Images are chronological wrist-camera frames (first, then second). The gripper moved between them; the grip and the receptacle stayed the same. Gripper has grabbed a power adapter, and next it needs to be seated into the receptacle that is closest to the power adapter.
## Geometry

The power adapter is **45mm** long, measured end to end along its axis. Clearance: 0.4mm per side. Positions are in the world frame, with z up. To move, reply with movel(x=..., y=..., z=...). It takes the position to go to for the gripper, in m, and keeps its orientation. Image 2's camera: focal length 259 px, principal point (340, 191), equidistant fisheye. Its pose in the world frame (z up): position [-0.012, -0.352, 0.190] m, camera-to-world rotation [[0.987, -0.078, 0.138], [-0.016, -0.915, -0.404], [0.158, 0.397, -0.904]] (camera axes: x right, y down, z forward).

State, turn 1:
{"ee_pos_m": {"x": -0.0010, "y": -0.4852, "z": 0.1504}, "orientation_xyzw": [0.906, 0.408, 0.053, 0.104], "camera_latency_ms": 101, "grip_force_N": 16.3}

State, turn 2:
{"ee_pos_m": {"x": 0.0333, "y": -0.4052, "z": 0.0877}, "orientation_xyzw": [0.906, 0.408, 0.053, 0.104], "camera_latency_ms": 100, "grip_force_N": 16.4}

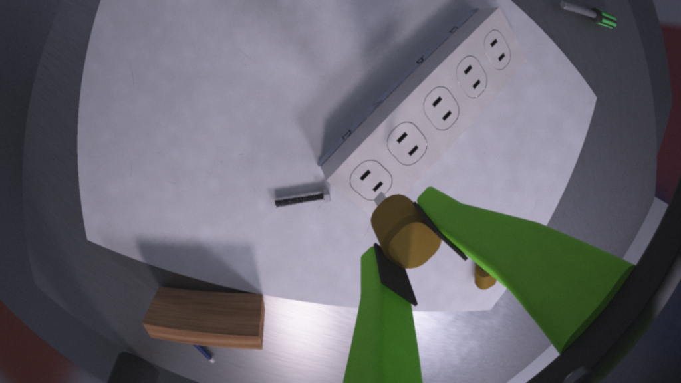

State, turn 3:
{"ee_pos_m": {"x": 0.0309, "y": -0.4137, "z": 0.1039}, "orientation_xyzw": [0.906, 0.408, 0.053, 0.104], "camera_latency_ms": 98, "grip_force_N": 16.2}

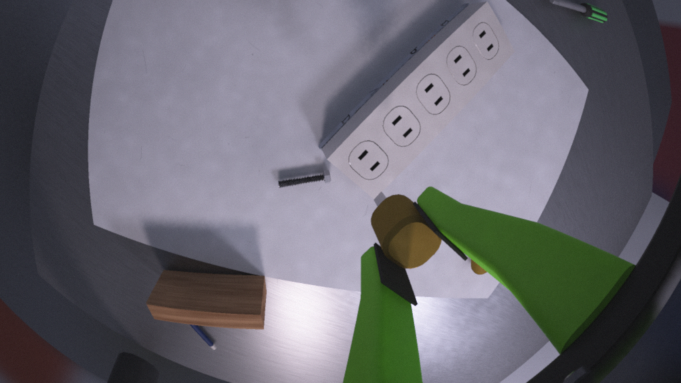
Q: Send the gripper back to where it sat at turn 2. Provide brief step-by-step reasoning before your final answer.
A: Now at {"x": 0.0309, "y": -0.4137, "z": 0.1039}
Move by {"x": 0.0024, "y": 0.0085, "z": -0.0162}
x: 0.0309 + 0.0024 = 0.0333
y: -0.4137 + 0.0085 = -0.4052
z: 0.1039 - 0.0162 = 0.0877
Answer: movel(x=0.0333, y=-0.4052, z=0.0877)
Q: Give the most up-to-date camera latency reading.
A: 98 ms
